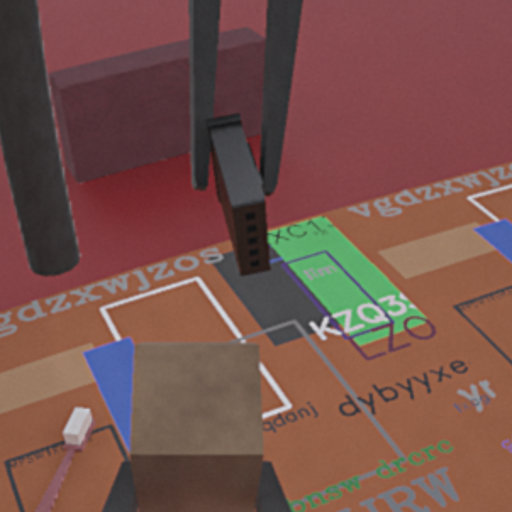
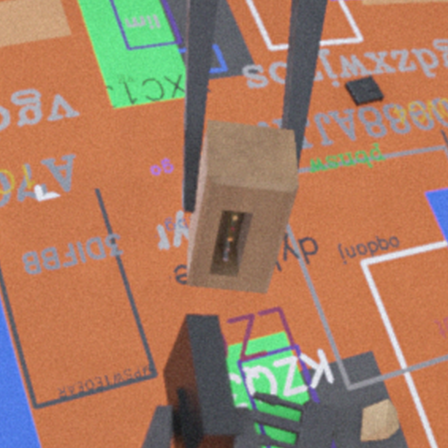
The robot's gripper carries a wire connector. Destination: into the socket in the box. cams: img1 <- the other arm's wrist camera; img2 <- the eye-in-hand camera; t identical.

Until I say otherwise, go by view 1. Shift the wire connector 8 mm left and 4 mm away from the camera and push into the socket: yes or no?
No. Tilt the wire connector's back end 10.0° right and 3.4° towards the camera, pivoting on its leading end. Turn it 6.5° counterclockwise, as seen from its back end. Then make that move, and guide it straight in.

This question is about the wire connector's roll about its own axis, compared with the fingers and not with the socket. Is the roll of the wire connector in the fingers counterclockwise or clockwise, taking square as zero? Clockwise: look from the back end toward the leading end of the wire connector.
Clockwise
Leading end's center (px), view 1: (252, 240)
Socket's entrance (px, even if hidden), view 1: (207, 396)
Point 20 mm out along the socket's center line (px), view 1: (206, 290)
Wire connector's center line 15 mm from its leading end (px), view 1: (235, 180)
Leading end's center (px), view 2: (189, 342)
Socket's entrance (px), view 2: (230, 244)
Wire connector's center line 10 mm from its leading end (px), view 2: (197, 395)
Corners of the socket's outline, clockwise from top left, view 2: (222, 209), (253, 213), (237, 276), (208, 274)
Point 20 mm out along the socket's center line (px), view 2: (230, 325)
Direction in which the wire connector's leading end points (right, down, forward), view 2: [-0.16, -0.84, 0.52]
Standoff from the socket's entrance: 28 mm
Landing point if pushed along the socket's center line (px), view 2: (193, 226)
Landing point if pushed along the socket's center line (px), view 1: (259, 383)

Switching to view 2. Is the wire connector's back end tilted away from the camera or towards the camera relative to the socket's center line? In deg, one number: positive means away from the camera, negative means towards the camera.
5.1

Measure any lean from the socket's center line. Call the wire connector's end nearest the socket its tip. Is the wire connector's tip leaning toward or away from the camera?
It's leaning toward the camera.

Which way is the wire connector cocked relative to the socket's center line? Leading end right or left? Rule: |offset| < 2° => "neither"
Left

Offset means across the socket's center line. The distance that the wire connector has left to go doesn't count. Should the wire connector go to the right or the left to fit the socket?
It should go to the right.

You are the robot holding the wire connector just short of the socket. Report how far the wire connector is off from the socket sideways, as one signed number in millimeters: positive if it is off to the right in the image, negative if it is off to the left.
-7 mm
